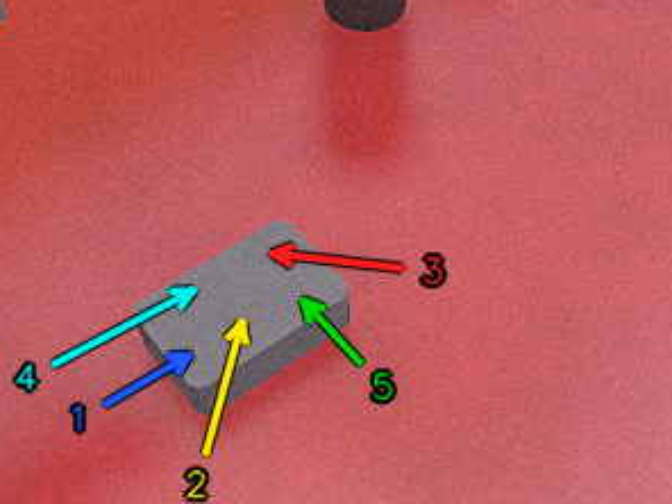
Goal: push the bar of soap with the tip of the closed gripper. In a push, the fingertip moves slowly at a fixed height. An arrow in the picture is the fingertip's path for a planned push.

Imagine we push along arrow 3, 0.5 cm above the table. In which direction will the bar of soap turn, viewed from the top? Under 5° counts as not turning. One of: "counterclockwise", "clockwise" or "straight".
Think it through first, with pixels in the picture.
The push goes from (401, 267) to (272, 253).
In the picture, it goes mostly left.
The center of mass is at (244, 315). Projected to the push's height, it's at (246, 324).
The push's line passes above the center of mass.
Pushing left, above the center of mass, turns it counterclockwise.
Answer: counterclockwise
